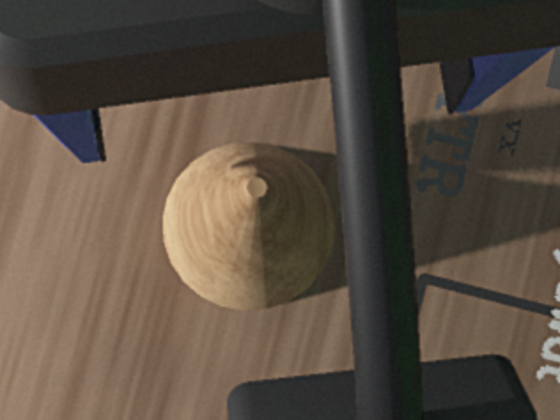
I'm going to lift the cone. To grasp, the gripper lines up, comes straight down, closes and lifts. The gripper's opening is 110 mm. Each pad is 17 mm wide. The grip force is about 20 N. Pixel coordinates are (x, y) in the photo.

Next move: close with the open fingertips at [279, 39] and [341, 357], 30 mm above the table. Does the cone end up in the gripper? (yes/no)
no
